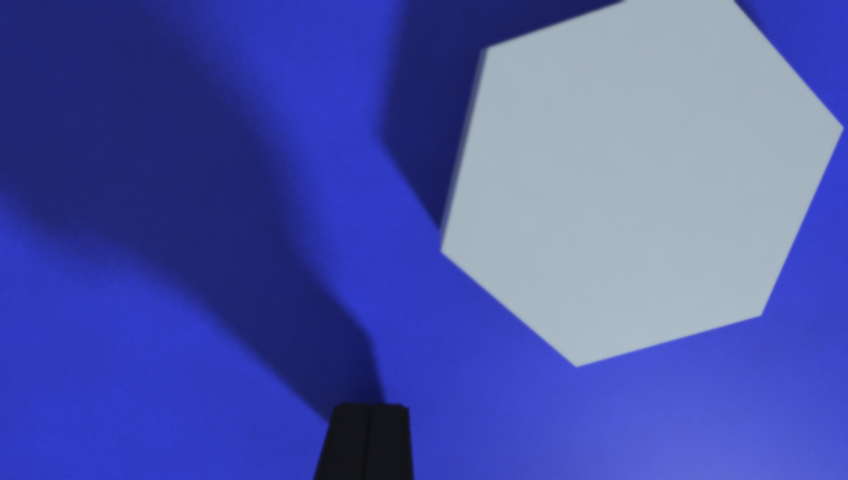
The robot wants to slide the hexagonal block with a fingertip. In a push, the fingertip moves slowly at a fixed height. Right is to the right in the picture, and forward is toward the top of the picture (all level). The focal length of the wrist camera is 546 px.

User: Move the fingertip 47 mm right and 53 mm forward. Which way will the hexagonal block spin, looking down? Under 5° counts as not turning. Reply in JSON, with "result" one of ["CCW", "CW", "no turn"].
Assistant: {"result": "no turn"}
